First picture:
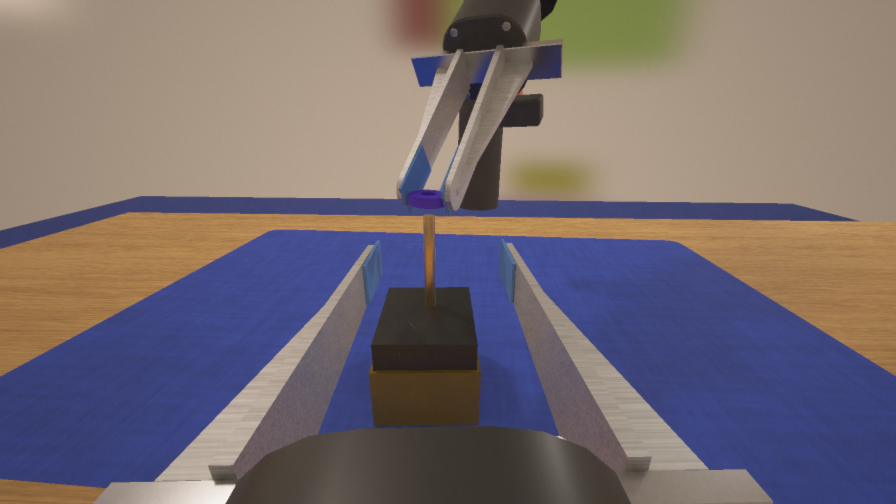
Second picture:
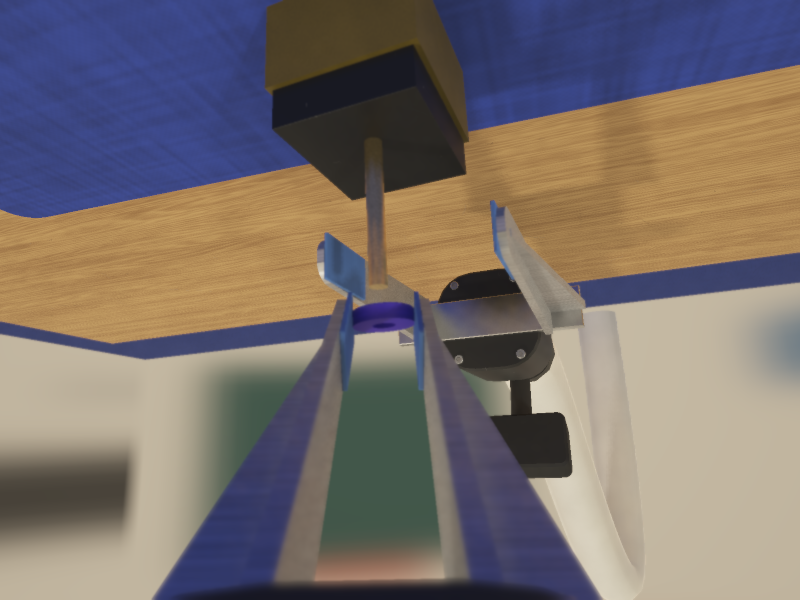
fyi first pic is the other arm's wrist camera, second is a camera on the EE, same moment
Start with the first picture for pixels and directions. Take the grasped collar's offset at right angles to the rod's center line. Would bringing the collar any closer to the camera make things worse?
Yes

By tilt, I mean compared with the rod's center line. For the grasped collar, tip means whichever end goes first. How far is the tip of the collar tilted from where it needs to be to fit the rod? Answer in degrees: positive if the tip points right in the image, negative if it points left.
-1.7°
